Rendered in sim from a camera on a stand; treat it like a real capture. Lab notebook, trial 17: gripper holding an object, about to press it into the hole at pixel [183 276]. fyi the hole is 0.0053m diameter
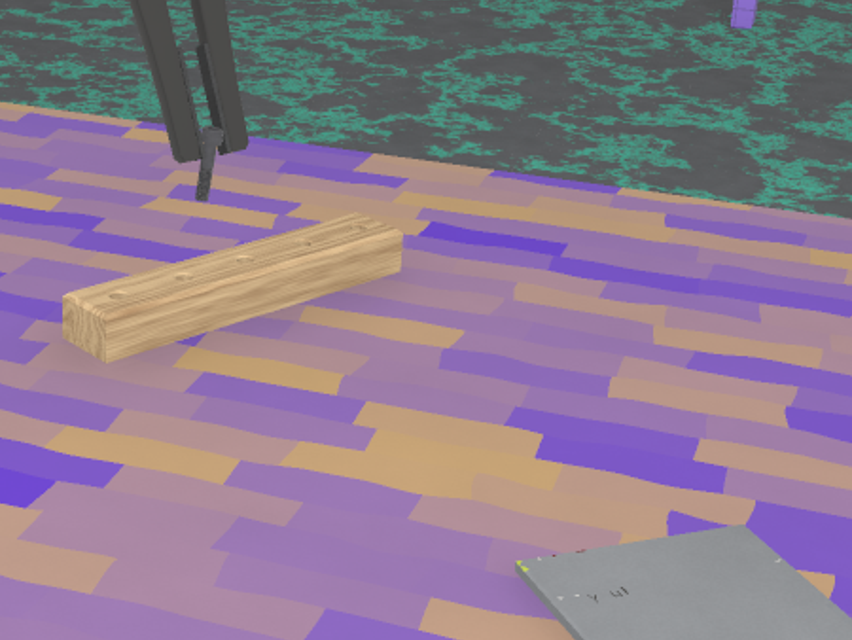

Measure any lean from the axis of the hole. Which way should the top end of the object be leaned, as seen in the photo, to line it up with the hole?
Left
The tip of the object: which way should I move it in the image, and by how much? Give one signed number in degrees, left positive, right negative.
-8°
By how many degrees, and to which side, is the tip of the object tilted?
8° to the left
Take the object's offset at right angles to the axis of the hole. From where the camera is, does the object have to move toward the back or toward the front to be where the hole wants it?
back
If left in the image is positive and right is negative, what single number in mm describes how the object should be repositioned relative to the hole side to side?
+4.8 mm
